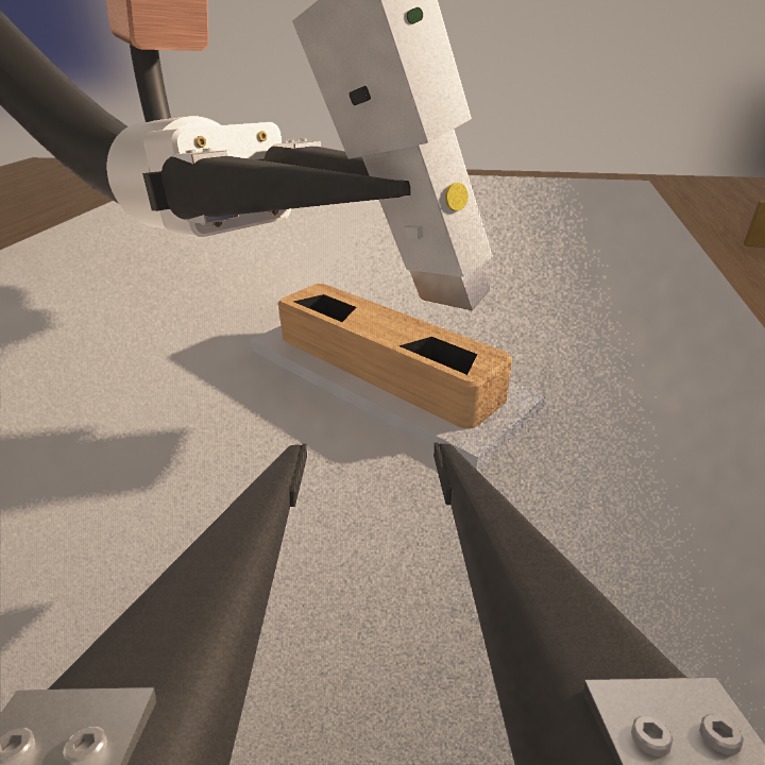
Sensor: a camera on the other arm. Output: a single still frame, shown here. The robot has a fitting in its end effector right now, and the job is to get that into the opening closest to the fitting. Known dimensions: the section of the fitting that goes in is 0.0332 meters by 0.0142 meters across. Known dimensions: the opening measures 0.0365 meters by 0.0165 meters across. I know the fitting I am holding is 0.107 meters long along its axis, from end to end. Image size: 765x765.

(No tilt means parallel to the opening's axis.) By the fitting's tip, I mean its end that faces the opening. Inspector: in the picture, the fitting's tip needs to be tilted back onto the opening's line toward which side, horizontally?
Left
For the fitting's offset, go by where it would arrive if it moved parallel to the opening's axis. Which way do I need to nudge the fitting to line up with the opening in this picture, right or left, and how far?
Left, 5.1 mm
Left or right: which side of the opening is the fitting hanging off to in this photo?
right
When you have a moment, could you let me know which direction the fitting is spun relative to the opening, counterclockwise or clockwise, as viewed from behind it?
Clockwise
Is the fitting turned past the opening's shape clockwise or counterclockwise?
clockwise
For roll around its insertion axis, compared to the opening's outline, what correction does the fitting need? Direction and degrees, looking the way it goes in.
Counterclockwise 14°
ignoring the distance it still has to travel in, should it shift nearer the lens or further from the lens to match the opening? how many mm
further from the lens, 3.5 mm
